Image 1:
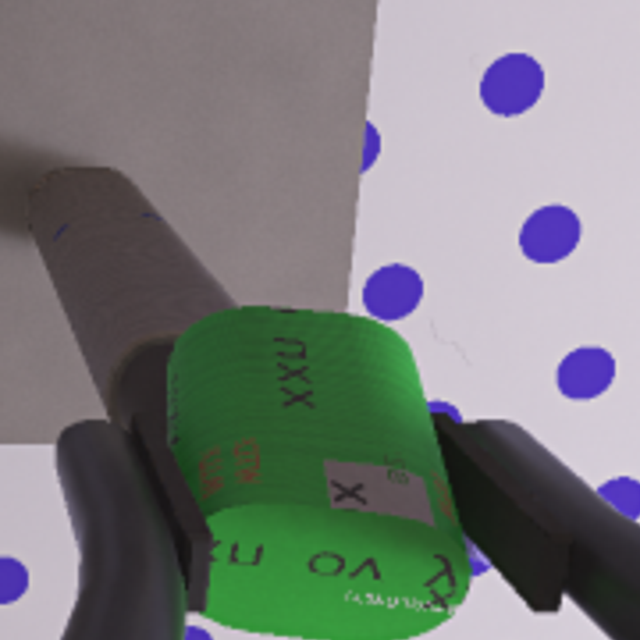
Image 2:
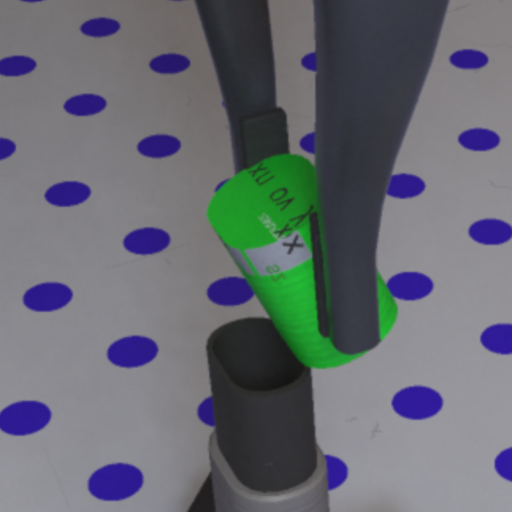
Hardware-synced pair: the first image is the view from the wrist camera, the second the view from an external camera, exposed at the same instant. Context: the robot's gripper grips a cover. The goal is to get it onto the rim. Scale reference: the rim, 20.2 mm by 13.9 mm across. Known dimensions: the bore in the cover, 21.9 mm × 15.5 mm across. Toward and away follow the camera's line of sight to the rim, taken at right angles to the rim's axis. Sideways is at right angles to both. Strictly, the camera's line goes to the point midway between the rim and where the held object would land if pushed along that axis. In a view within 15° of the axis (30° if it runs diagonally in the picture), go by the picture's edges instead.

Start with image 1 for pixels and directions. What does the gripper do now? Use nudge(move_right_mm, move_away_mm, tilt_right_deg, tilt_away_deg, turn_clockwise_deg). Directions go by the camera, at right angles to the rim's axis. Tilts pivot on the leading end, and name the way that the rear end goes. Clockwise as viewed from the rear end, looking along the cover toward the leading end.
nudge(-9.6, 9.5, 20, -11, -1)
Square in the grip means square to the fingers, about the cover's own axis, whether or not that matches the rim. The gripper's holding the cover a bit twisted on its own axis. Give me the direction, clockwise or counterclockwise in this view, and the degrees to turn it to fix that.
Clockwise, 2°
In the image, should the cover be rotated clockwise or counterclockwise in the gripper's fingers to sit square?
clockwise
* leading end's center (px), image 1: [287, 373]
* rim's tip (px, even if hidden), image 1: [245, 470]
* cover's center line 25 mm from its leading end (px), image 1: [316, 572]
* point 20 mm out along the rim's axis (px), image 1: [307, 571]
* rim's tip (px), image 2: [258, 355]
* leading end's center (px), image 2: [339, 320]
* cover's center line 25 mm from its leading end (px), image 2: [268, 202]
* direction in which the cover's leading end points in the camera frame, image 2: [0.34, 0.71, 0.62]
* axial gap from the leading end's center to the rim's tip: 4 mm
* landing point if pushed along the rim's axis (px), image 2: [339, 340]
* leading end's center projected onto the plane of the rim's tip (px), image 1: [275, 358]
